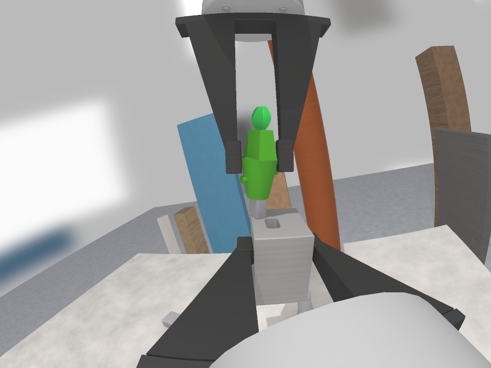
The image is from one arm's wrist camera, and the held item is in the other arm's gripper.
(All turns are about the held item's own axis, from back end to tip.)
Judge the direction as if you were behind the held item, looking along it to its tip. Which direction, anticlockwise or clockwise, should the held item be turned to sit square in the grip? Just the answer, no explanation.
clockwise
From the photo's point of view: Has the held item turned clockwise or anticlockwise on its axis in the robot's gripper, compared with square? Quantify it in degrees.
20 deg anticlockwise
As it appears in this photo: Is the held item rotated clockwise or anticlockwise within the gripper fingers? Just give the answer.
anticlockwise
